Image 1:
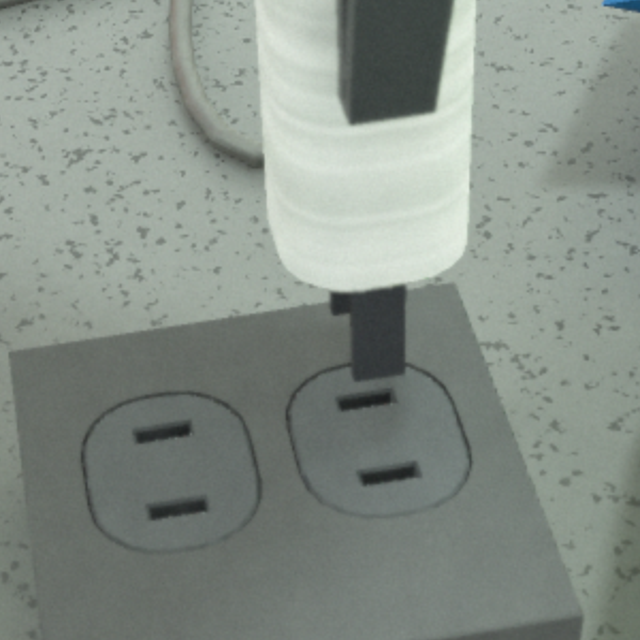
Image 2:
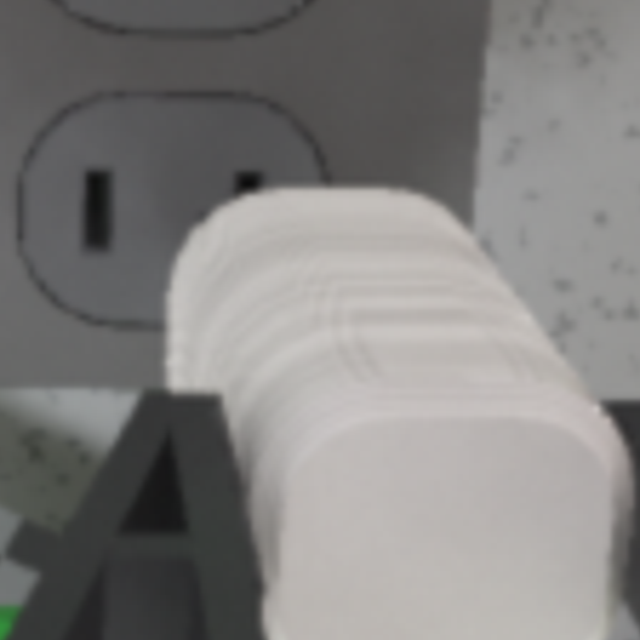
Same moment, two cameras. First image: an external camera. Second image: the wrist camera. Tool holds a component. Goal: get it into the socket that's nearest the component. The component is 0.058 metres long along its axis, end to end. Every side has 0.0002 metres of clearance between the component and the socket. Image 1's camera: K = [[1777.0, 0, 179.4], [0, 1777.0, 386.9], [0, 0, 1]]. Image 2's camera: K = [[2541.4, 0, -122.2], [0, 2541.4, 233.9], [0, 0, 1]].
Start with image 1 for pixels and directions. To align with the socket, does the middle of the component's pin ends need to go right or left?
right
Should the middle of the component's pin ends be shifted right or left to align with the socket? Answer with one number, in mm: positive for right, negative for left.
1.4
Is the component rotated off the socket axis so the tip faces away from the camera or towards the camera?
towards
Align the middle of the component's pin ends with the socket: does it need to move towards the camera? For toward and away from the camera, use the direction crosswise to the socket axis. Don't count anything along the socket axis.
yes
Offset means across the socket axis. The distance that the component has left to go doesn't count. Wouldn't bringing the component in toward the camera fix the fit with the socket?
Yes
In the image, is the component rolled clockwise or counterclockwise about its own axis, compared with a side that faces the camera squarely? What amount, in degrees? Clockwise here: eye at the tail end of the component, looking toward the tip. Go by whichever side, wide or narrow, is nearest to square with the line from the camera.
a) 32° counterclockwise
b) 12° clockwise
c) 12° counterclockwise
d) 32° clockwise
c
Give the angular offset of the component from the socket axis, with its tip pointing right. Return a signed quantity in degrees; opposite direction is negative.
1
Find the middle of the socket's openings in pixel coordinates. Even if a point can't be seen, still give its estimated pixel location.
[377, 435]
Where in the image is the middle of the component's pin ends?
[366, 342]
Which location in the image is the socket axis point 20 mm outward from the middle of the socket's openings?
[378, 318]
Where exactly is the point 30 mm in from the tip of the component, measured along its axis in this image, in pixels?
[364, 141]
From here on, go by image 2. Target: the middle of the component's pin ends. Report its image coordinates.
[283, 249]
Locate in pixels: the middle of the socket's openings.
[172, 212]
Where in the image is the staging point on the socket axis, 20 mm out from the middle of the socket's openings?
[190, 290]
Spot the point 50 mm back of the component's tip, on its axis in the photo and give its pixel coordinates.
[415, 501]
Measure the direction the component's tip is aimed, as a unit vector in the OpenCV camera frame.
[-0.02, -0.31, 0.95]
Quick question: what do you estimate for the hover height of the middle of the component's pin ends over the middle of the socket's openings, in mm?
7.8 mm
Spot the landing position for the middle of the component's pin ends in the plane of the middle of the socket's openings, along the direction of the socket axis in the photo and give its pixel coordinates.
[272, 219]
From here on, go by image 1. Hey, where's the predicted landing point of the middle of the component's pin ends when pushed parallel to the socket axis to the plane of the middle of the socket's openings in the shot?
[366, 387]
